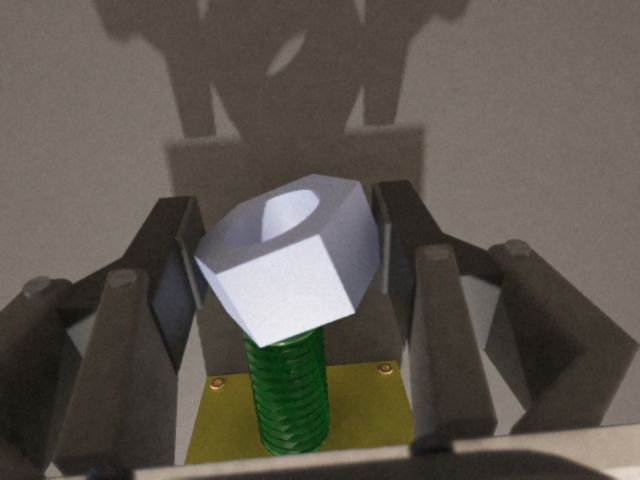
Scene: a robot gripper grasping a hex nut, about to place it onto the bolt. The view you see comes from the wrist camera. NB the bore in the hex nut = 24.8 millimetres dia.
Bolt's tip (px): [281, 315]
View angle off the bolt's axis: 54 degrees
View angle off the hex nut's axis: 60 degrees
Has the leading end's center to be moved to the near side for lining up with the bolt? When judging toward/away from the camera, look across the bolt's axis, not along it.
No
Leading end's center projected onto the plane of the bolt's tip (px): [310, 330]
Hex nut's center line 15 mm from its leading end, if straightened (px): [300, 230]
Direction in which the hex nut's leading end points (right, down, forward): [0.37, 0.83, 0.42]
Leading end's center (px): [305, 283]
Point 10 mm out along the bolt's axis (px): [277, 285]
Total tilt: 19 degrees
